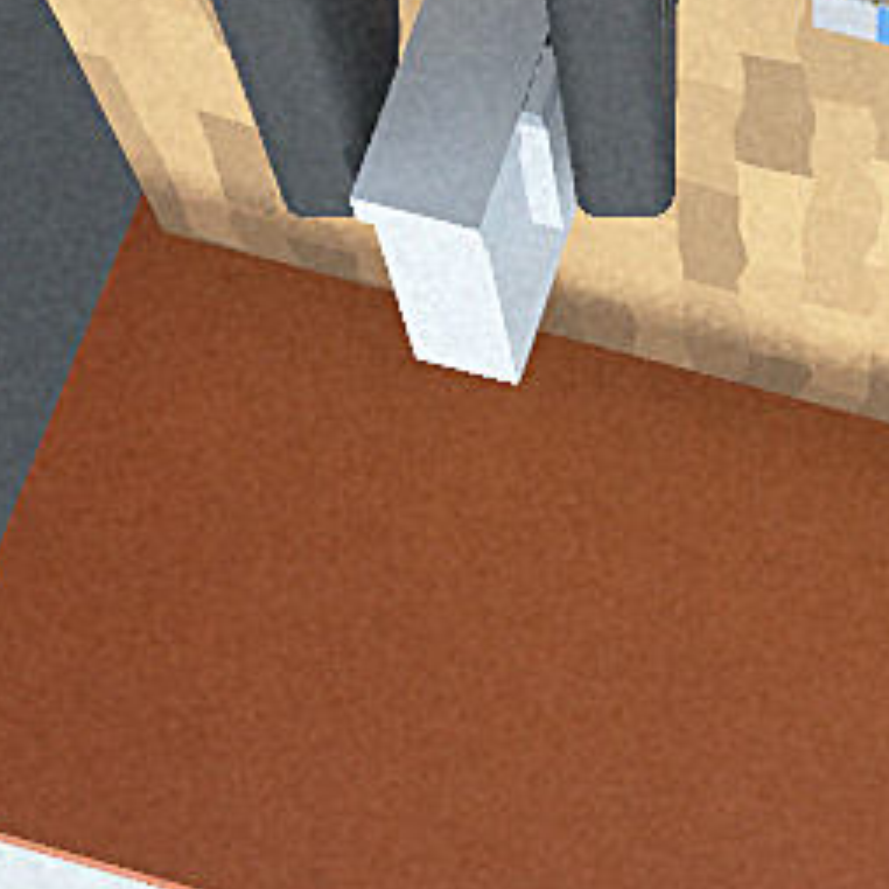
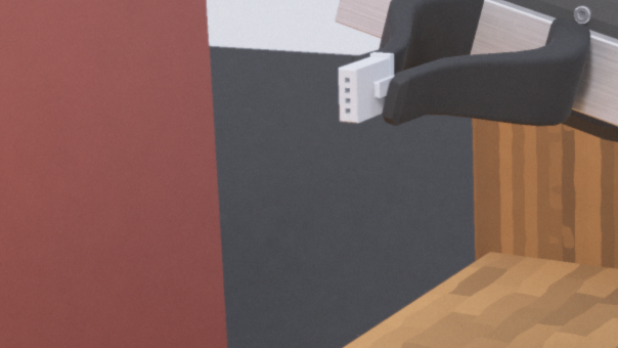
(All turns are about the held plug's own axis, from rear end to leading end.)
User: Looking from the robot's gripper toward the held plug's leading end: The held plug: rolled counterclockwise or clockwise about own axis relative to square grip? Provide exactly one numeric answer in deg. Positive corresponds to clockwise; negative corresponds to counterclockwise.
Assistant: 15

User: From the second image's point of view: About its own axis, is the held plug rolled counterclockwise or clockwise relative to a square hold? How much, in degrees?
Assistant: counterclockwise, 15°

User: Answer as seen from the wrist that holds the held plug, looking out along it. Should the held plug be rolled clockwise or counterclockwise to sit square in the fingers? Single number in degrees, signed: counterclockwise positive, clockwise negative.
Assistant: 15

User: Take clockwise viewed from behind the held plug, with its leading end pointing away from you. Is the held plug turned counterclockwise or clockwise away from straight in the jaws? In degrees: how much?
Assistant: clockwise, 15°
